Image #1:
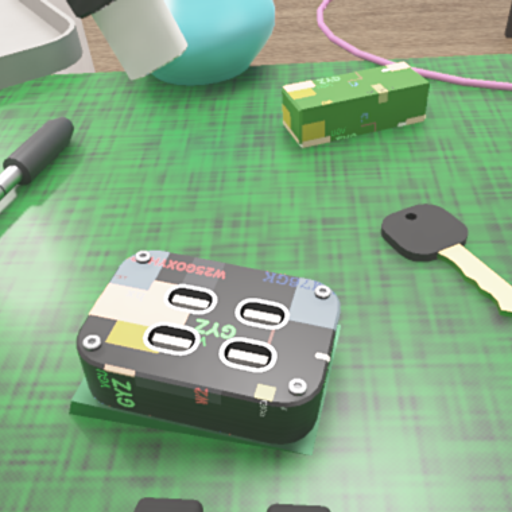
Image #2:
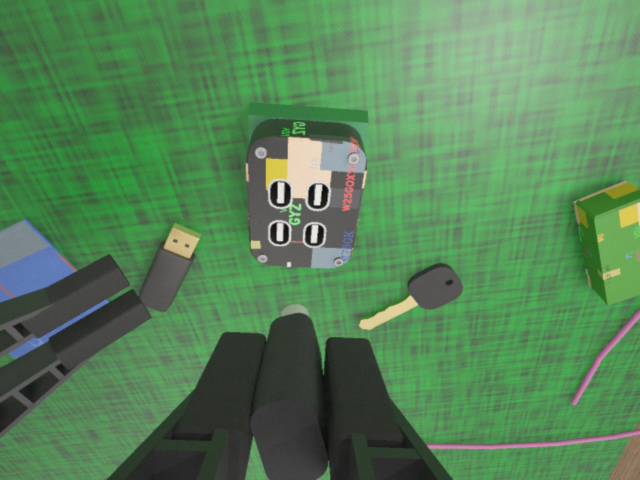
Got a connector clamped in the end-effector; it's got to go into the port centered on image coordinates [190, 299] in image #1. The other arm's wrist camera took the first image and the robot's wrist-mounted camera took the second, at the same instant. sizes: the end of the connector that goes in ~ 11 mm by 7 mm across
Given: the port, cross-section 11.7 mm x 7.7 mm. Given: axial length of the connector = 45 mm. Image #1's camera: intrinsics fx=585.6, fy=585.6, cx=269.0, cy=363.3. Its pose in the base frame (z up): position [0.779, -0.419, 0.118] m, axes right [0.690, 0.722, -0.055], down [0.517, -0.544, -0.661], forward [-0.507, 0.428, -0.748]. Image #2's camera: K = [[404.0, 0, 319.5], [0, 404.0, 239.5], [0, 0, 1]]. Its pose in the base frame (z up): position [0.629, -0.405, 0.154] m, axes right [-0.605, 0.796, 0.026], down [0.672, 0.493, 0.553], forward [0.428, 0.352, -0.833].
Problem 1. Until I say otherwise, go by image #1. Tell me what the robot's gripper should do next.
Tilt the connector's rear end 27 degrees right and 10 degrees toward the camera, pivoting on its tip. Turn it 18 degrees clockwise, as seen from its rear end. Move the connector 2.1 mm right and 5.9 mm away from the camera. Then push it straight in.

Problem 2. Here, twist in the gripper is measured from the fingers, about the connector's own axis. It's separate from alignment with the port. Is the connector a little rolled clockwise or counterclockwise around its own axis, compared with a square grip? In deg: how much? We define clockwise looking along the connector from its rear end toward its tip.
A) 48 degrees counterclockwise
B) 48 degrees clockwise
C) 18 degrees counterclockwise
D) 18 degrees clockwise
C
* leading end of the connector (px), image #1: (159, 63)
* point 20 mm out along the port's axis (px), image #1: (185, 234)
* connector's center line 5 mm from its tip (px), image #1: (142, 32)
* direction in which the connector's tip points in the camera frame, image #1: [0.43, 0.65, 0.63]
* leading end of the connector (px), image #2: (297, 324)
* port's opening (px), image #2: (318, 196)
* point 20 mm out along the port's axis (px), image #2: (318, 229)
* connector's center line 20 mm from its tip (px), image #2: (294, 361)
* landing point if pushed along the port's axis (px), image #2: (301, 195)
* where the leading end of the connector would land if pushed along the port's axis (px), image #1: (183, 316)
